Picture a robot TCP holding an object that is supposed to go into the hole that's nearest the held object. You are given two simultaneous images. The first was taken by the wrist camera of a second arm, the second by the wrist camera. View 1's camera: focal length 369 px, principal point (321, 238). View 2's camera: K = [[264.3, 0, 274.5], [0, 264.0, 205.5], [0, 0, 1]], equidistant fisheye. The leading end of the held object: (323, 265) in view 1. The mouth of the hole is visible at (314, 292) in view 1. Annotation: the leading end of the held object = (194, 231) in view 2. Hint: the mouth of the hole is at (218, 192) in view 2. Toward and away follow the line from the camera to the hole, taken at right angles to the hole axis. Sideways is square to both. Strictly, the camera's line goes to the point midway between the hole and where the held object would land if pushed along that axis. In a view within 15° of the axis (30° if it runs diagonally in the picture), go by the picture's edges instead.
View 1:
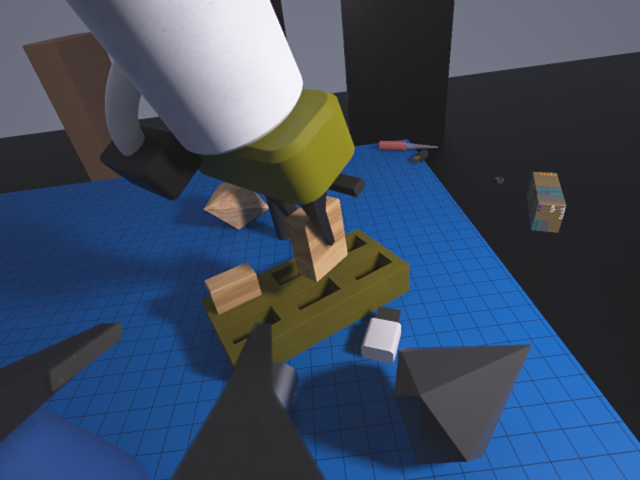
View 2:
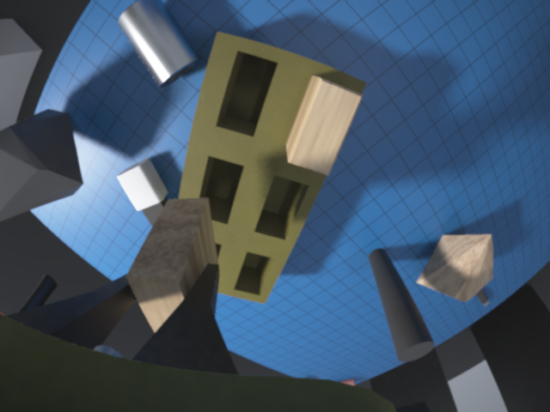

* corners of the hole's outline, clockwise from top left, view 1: (288, 296), (328, 276), (341, 288), (300, 310)
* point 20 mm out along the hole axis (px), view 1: (311, 273)
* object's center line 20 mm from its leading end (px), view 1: (319, 244)
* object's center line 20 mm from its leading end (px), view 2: (186, 259)
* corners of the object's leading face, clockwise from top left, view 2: (171, 199), (206, 198), (216, 259), (185, 259)
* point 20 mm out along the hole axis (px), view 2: (210, 211)
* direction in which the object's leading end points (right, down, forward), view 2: [-0.05, -0.50, 0.87]
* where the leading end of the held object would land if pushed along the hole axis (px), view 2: (206, 203)
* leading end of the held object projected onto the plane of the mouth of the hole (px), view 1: (327, 290)

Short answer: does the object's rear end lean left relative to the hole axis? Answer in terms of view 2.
no

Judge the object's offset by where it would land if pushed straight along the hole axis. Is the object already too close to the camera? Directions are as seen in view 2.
No

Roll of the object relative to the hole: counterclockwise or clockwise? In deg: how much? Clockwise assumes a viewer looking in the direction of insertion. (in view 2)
counterclockwise, 18°

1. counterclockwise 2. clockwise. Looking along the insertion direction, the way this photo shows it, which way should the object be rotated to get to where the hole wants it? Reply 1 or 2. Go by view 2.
2

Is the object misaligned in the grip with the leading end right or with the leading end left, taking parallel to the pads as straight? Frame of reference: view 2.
left

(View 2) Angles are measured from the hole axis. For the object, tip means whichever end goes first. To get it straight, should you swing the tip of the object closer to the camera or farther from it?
closer

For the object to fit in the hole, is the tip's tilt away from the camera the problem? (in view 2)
Yes

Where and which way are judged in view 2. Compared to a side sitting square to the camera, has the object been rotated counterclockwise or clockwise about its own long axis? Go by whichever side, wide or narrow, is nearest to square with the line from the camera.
counterclockwise
